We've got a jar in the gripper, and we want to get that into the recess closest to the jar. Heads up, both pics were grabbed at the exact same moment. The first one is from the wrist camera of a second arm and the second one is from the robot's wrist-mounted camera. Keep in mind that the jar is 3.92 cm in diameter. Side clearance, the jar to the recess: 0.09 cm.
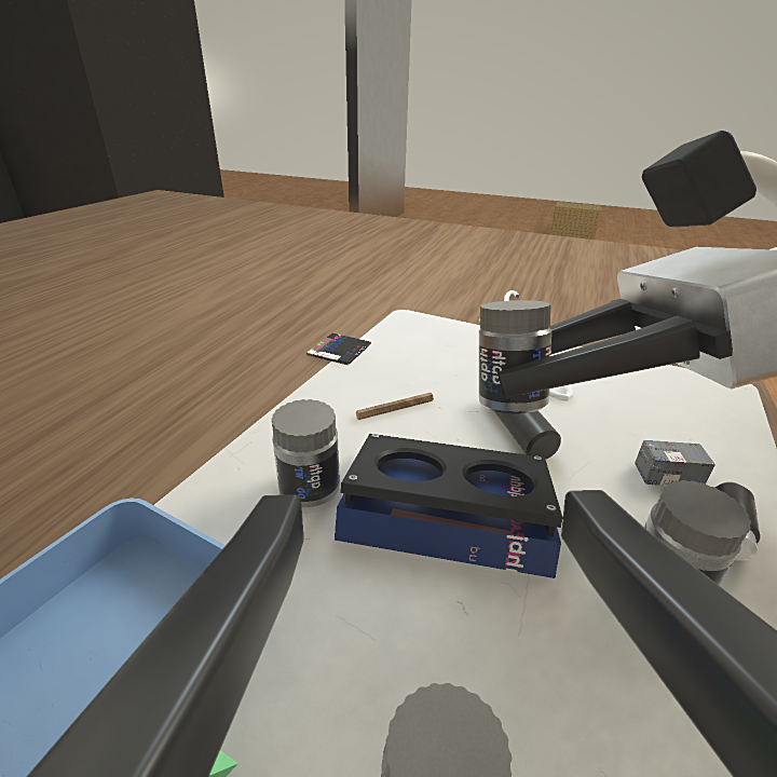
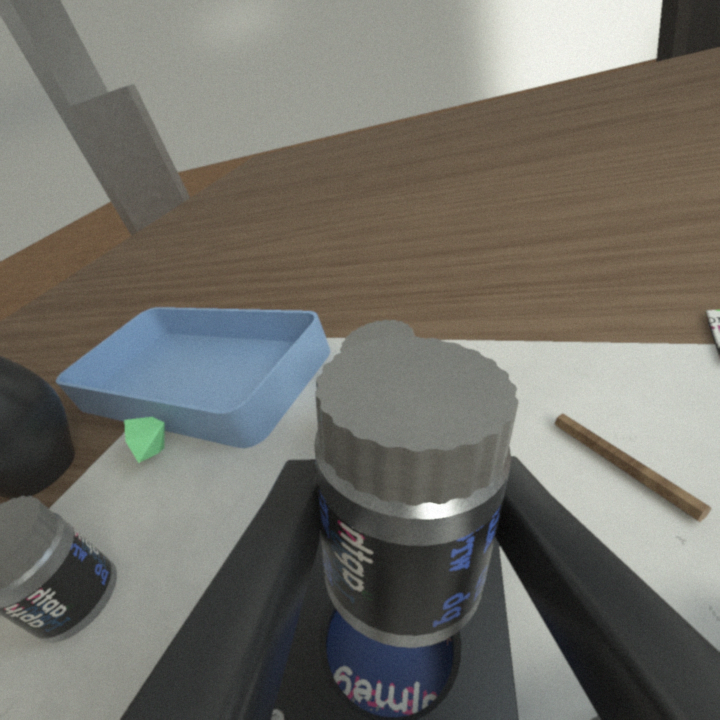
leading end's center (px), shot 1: (513, 403)
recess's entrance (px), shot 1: (499, 476)
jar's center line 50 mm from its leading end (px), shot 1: (514, 316)
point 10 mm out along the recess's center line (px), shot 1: (501, 461)
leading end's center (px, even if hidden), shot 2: (402, 569)
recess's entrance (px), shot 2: (389, 635)
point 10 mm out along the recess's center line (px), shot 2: (390, 622)
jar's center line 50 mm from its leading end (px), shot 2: (412, 410)
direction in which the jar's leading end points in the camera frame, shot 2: [0.01, 0.86, 0.52]
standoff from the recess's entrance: 46.7 mm
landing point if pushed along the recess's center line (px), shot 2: (395, 641)
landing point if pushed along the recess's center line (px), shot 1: (501, 475)
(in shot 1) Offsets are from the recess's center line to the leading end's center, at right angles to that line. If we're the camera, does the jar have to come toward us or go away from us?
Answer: toward us
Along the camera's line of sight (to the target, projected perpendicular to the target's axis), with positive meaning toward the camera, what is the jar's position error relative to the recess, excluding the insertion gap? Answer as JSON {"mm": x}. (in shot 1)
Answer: {"mm": -2.2}
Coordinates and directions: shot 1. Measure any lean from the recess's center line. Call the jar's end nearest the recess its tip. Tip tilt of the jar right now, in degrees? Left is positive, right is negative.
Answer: -7°
